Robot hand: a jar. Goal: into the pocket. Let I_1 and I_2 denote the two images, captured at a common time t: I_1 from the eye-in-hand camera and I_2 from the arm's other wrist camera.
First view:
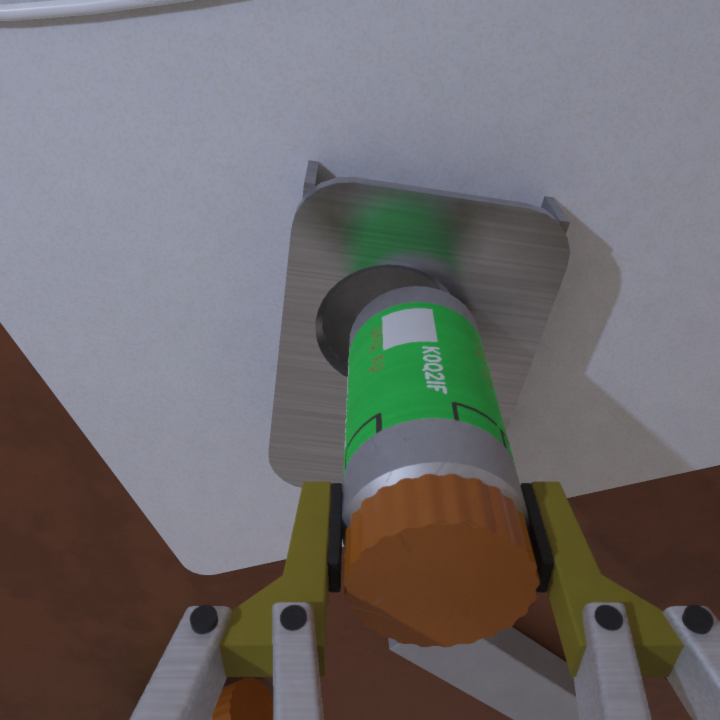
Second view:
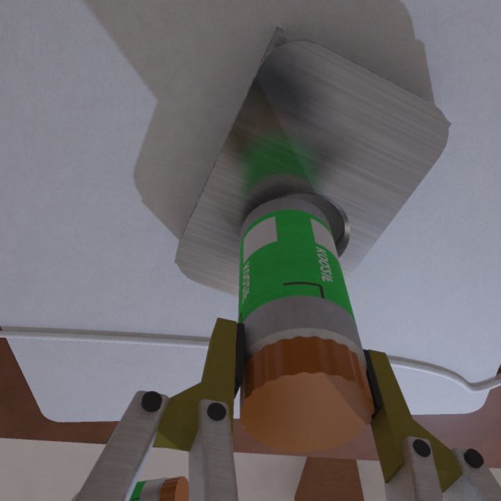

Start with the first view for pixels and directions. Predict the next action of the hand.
Move the jar 7 mm left and 2 mm toward the camera. Then push it straight in.
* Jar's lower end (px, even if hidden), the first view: (413, 339)
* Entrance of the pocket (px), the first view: (387, 329)
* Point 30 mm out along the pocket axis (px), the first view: (391, 390)
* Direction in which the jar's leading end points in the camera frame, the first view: [0.01, -0.55, 0.84]
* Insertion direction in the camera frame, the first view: [0.00, -0.56, 0.83]
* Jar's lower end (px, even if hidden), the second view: (285, 234)
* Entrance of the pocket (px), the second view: (300, 236)
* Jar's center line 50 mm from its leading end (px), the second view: (294, 318)
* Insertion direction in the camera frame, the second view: [0.00, -0.56, 0.83]
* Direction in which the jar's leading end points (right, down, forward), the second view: [0.00, -0.58, 0.82]
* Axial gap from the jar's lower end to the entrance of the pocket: 4 mm
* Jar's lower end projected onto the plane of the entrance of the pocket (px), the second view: (284, 229)
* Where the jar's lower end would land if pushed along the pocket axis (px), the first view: (412, 333)
